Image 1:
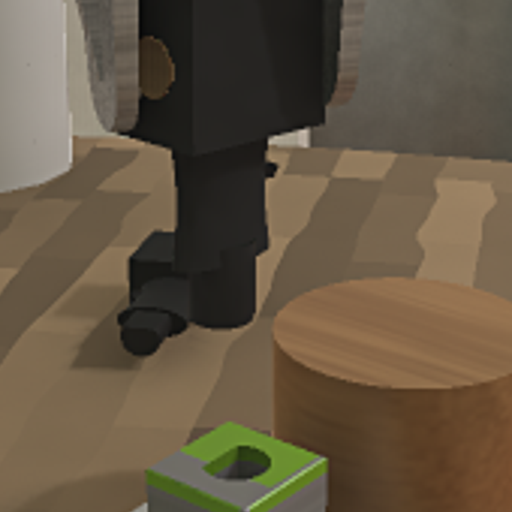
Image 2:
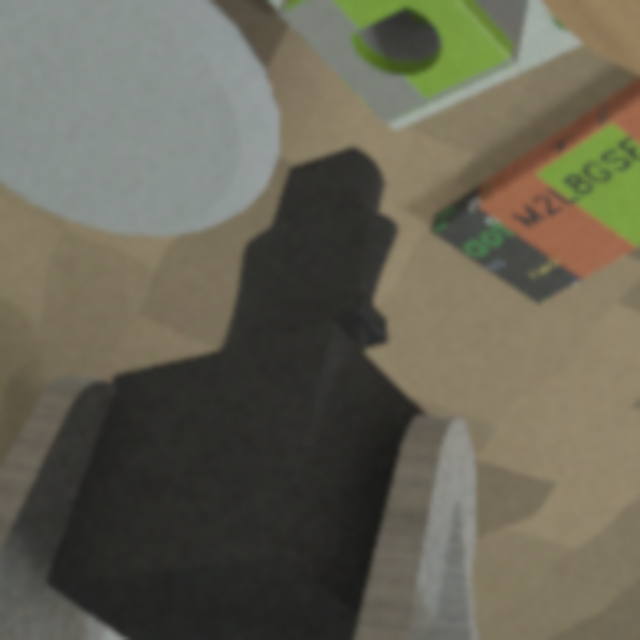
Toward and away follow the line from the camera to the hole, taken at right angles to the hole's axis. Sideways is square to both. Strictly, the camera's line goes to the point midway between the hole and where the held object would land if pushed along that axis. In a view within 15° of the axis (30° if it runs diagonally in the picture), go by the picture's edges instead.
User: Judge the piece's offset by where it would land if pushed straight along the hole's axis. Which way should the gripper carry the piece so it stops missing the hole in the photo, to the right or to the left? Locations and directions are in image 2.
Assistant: It should carry it to the right.
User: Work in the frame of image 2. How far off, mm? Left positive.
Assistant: 2 mm
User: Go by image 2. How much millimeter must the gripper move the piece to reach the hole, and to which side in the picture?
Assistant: 2 mm to the right
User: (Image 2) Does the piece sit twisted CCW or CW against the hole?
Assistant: It sits twisted 7° CW.
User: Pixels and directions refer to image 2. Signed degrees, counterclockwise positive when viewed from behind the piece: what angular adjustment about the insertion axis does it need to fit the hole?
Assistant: +7
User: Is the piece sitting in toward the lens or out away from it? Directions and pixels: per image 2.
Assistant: in
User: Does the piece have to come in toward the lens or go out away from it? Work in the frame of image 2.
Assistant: out
